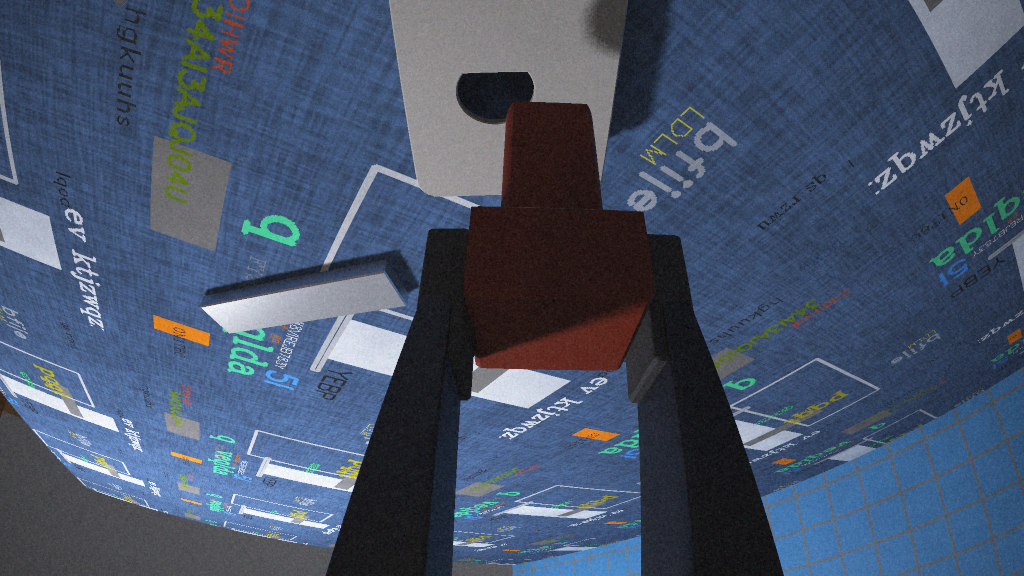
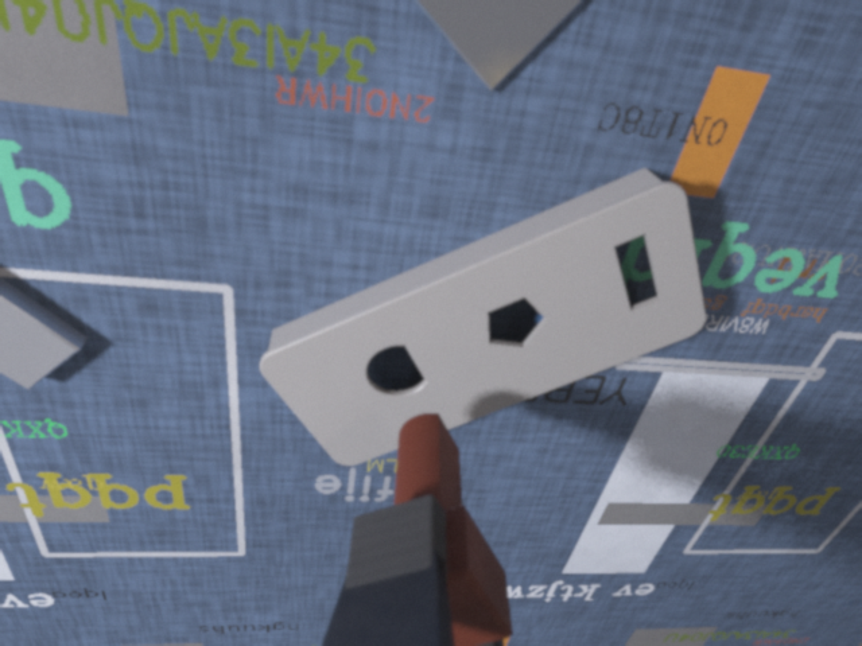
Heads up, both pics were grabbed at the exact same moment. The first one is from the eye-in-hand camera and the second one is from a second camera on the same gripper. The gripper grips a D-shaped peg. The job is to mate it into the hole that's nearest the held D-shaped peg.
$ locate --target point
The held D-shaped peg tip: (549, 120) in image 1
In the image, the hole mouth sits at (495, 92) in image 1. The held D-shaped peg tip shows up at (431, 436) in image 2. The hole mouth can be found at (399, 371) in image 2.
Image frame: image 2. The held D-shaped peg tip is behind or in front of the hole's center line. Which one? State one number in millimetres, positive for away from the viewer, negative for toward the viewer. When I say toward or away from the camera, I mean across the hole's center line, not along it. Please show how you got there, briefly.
Image 2: tip at (431, 436), hole at (399, 371)
Image 1: tip at (549, 120), hole at (495, 92)
Let g be the gap along the axis, d the offset away from image 2's camera, and s the offset to the right in image 2
s ≈ 6.8 mm
In image 2 it looks 18.3 mm out along the axis: 0.64 g + 0.77 d - 0.03 s = 18.3
In image 1 it looks 11.0 mm across the axis (right is positive): 0.95 d + 0.32 s = 11.0
Solving: g = 17.7 mm, d = 9.3 mm
Final answer: +9.3
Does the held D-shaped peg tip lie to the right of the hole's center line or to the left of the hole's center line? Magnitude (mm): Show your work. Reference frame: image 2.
Tip at (431, 436), hole at (399, 371)
Gap along the axis ≈ 17.6 mm
Pushed straight in, it lands at (425, 392)
Its miss has a component of 23.5 px to the right
Scale that way ≈ 3.45 px/mm
Offset = 23.5 / 3.45 = 6.8 mm
Final answer: Right, 6.8 mm
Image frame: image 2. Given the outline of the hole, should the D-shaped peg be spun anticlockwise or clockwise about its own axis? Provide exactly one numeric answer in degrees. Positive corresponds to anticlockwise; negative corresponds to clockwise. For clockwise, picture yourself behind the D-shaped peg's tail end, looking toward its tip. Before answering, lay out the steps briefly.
Across its tip, its midline runs from (408, 443) to (455, 429)
Matched to the hole, that would run from (408, 443) to (455, 429)
So it's rolled about 0°
Final answer: 0
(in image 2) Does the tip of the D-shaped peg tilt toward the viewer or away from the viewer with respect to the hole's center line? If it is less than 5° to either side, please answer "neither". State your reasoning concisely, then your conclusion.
If it were straight, the D-shaped peg would be seen about 47° from end-on
It's seen about 45° from end-on
Its tail end leans 47 - 45 = 2° toward the viewer, so its tip points away from the viewer
Final answer: neither
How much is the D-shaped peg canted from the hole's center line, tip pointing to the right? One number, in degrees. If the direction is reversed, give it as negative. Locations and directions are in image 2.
+6
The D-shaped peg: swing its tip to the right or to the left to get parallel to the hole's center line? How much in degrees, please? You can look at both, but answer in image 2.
Left, 6°
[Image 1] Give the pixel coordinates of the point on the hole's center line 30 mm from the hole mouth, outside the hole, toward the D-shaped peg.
(497, 171)
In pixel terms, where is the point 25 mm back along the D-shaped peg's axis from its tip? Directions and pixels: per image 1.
(551, 210)
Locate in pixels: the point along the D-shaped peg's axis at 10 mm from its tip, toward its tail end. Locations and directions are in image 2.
(431, 464)
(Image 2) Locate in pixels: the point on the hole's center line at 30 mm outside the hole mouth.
(406, 451)
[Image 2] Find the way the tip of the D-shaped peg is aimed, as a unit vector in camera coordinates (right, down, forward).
[0.00, -0.56, 0.83]
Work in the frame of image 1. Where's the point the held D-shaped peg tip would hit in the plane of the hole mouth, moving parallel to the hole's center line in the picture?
(542, 79)
